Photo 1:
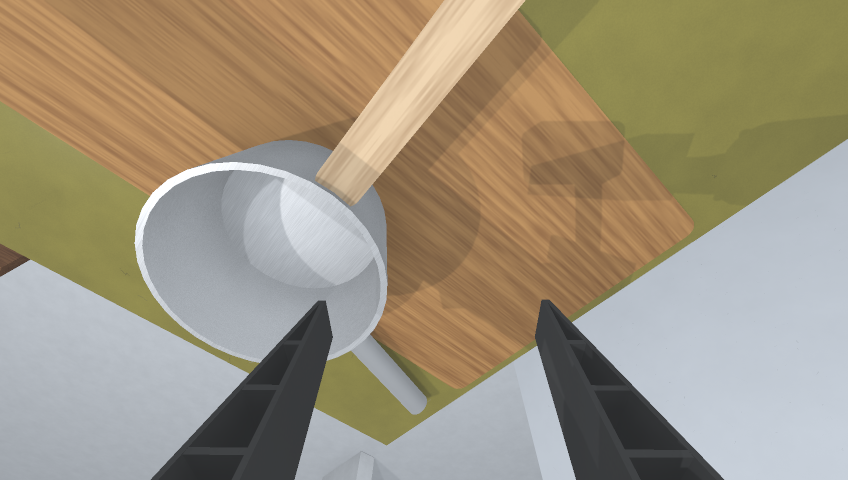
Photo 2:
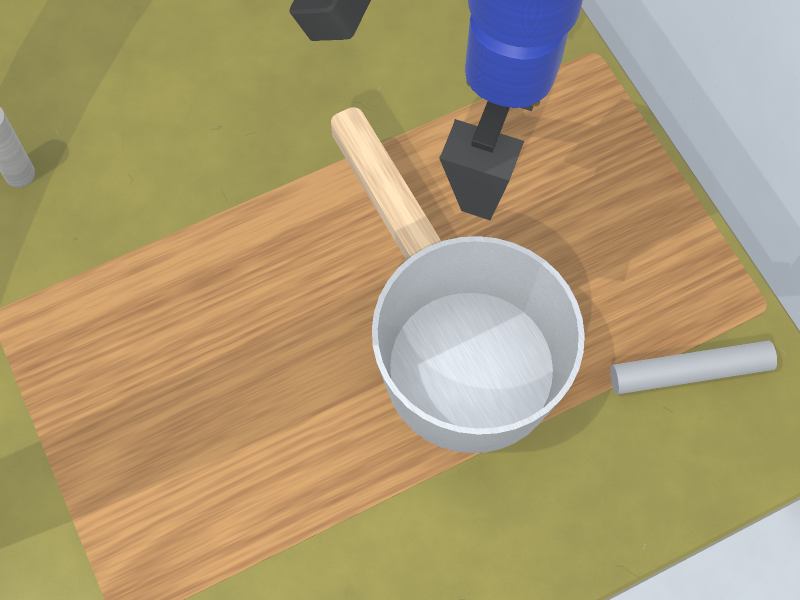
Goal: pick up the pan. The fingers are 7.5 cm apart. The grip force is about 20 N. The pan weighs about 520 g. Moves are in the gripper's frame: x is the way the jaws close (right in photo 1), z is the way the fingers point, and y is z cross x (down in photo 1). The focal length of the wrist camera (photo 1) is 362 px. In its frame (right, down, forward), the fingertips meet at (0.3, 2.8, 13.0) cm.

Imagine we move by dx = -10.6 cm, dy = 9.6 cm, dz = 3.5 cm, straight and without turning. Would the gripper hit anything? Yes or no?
No

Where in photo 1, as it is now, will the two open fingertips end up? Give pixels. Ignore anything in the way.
(187, 403) and (315, 403)

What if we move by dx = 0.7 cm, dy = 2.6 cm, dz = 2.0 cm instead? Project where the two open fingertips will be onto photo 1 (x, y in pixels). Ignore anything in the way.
(364, 331) and (534, 330)

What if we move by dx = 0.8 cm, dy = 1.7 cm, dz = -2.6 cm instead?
(342, 415) and (576, 416)

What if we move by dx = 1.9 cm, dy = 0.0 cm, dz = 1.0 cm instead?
(384, 301) and (581, 300)

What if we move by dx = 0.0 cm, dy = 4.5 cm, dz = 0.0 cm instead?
(345, 400) and (523, 400)
